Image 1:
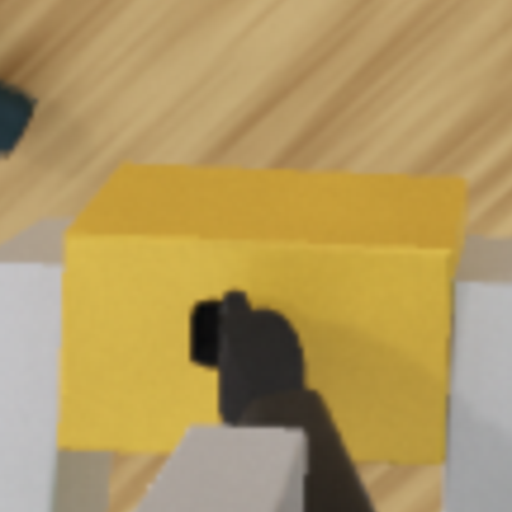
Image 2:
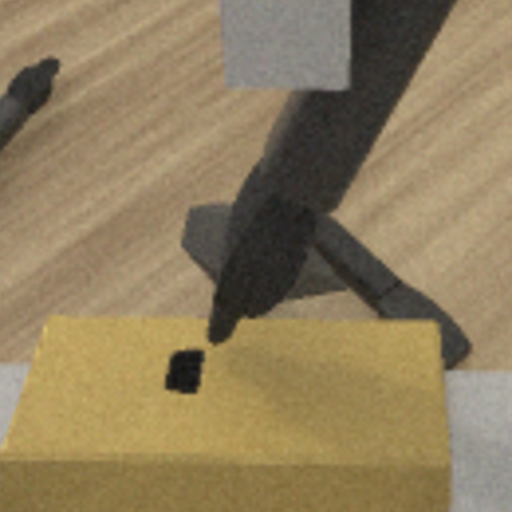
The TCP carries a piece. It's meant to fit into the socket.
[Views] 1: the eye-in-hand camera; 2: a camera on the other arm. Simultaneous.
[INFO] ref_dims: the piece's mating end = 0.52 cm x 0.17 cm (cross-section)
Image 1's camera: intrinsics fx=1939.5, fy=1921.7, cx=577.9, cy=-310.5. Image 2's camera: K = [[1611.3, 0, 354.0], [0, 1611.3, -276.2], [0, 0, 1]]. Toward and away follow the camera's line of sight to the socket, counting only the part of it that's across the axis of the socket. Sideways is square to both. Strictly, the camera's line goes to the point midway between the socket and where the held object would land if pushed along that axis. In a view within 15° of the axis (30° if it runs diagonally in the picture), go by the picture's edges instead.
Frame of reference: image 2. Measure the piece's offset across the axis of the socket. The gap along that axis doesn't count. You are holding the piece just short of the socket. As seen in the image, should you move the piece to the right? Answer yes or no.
No
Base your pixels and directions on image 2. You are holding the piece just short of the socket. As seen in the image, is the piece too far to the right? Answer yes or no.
Yes
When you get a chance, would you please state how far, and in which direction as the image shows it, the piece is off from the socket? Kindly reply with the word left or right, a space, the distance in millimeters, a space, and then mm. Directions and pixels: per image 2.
right 2.2 mm
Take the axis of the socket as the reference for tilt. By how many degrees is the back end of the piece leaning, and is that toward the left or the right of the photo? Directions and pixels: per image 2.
22°, toward the right.
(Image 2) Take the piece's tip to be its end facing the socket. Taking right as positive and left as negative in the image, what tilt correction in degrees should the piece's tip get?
22°
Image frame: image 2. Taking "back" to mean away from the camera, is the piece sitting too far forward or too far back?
too far back
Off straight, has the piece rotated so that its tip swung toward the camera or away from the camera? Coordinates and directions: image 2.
Away from the camera
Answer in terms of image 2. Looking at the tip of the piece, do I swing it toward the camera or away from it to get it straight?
Toward
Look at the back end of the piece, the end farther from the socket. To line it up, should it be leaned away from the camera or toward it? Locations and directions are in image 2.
Away
